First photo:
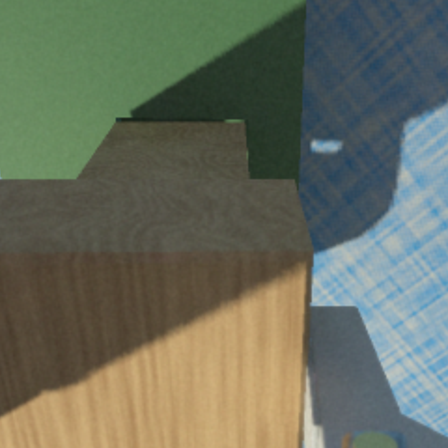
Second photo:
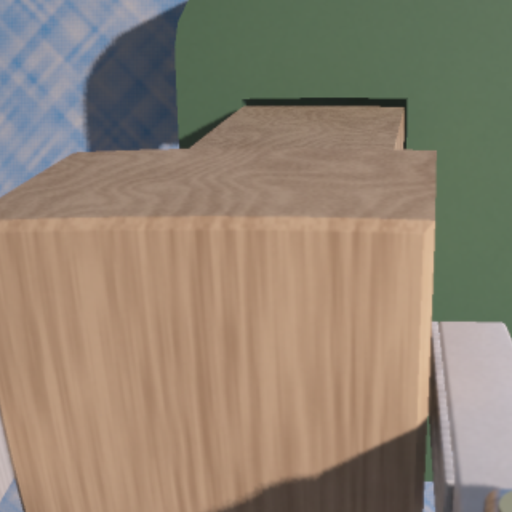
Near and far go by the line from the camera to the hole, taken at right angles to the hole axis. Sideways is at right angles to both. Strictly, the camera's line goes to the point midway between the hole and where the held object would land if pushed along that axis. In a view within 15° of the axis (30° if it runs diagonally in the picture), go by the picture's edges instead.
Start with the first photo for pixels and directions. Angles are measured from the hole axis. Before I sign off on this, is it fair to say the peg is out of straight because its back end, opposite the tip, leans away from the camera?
No

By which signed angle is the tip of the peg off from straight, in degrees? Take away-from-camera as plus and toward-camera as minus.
+2°

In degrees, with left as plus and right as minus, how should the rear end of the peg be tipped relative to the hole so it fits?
+2°
